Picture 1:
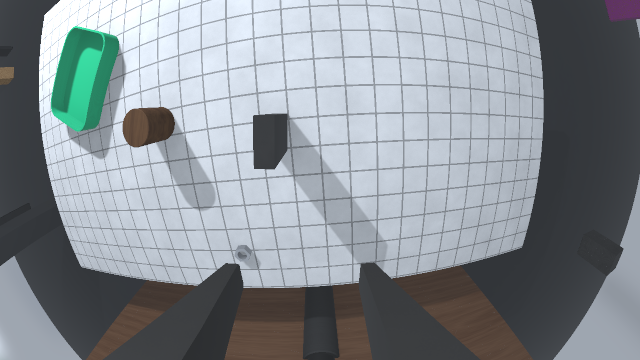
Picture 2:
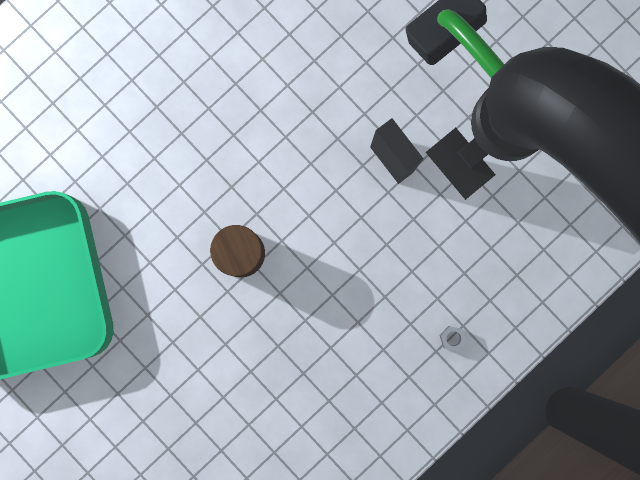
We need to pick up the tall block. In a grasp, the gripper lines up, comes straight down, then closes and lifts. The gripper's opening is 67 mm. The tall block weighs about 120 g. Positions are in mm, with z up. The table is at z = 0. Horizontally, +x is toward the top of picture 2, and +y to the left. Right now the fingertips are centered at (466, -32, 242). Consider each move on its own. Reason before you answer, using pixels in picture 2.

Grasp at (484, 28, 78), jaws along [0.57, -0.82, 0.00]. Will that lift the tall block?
Open fingertips: (378, 168) and (430, 133)
Their height above the table: 78 mm
Way in: clear.
The fingers overlap it by 39 mm from their tips.
Width at the pads: 23 mm
Once gripped, the pads press on it head-on.
Weight: about 120 g
Center of mass: (395, 152), 5 mm horizontally from the middle of where it's gripped
The pads can hold that.
Answer: Yes.

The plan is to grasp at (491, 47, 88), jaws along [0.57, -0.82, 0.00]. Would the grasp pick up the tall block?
Open fingertips: (360, 161) and (412, 125)
Their height above the table: 88 mm
Way in: clear.
The fingers overlap it by 29 mm from their tips.
Width at the pads: 23 mm
Once gripped, the pads press on it head-on.
Weight: about 120 g
Center of mass: (395, 152), 11 mm horizontally from the middle of where it's gripped
The pads can hold that.
Answer: Yes

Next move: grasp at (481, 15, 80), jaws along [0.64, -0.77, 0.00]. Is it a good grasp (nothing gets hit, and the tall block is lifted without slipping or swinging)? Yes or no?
Open fingertips: (392, 174) and (440, 134)
Their height above the table: 80 mm
Way in: clear.
The fingers overlap it by 37 mm from their tips.
Width at the pads: 25 mm
Once gripped, the pads press on it head-on.
Weight: about 120 g
Center of mass: (395, 152), 17 mm horizontally from the middle of where it's gripped
The pads can hold that.
Answer: Yes

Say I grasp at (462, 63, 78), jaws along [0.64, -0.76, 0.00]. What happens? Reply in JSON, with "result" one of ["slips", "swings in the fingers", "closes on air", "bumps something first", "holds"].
Open fingertips: (347, 191) and (395, 151)
Their height above the table: 78 mm
Way in: a finger hits the tall block at (394, 140).
Answer: {"result": "bumps something first"}

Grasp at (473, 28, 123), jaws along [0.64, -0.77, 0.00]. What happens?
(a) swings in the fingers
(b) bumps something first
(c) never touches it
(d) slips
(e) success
Open fingertips: (382, 176) and (432, 134)
Their height above the table: 123 mm
Way in: clear.
Between the pads: nothing. They close 6 mm short of it.
Answer: c
